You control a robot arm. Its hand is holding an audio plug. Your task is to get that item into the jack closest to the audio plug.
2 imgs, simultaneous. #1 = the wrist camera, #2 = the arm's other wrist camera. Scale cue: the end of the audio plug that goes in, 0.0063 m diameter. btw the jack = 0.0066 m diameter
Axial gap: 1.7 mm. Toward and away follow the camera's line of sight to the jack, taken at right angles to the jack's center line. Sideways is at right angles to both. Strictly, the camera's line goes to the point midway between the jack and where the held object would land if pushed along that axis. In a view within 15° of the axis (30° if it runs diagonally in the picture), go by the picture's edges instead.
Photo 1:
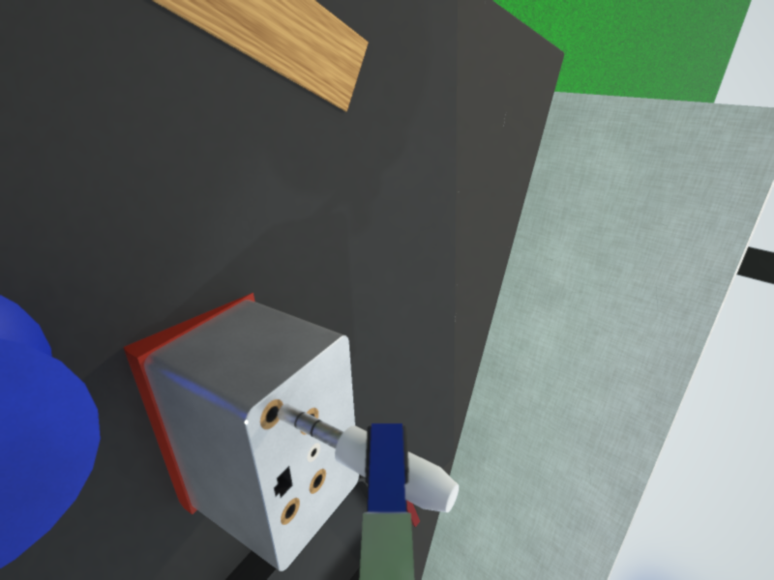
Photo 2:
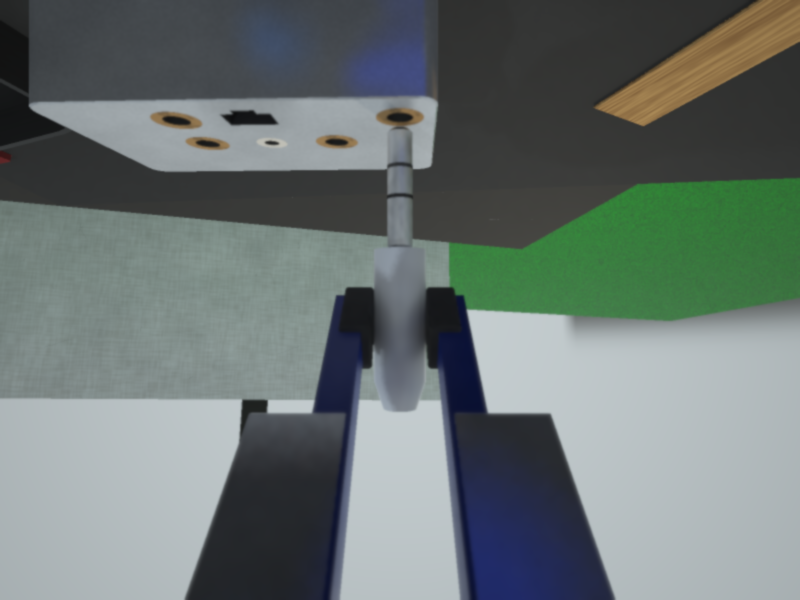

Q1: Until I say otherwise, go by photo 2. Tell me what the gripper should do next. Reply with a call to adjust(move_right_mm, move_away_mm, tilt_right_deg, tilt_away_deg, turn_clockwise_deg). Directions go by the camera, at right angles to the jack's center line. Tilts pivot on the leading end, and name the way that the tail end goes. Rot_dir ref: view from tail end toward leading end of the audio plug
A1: adjust(0.0, -3.4, 0, 0, 0)

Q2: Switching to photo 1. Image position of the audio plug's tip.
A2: (282, 410)

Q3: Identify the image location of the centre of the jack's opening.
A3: (272, 414)

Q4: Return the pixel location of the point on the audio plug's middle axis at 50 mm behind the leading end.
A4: (396, 469)

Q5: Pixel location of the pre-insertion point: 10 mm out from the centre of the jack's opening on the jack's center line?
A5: (292, 424)

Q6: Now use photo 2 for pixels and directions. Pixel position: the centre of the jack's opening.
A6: (399, 117)

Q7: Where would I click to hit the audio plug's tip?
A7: (399, 129)

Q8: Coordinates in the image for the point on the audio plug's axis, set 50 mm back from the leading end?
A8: (400, 330)

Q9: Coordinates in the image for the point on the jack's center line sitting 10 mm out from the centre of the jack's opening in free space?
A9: (399, 158)

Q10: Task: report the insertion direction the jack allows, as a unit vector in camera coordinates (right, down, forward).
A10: [0.00, -1.00, 0.00]

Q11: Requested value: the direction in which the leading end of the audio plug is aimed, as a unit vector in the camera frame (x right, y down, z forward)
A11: [0.00, -1.00, 0.00]

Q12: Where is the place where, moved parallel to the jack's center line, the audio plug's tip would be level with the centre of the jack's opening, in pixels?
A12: (399, 122)

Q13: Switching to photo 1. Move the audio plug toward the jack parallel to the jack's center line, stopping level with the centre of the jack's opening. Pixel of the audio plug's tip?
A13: (278, 409)

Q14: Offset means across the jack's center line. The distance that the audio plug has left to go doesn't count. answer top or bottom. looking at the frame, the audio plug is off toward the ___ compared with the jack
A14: top

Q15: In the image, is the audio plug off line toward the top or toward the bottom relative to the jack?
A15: Toward the top
